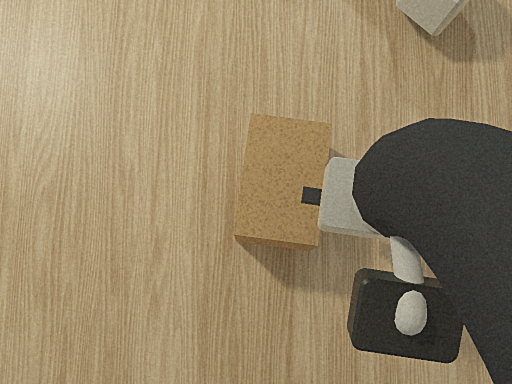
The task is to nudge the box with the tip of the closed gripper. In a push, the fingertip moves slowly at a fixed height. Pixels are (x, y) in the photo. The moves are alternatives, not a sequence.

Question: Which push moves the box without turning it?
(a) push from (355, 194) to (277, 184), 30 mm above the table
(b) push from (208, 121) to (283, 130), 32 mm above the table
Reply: (a)
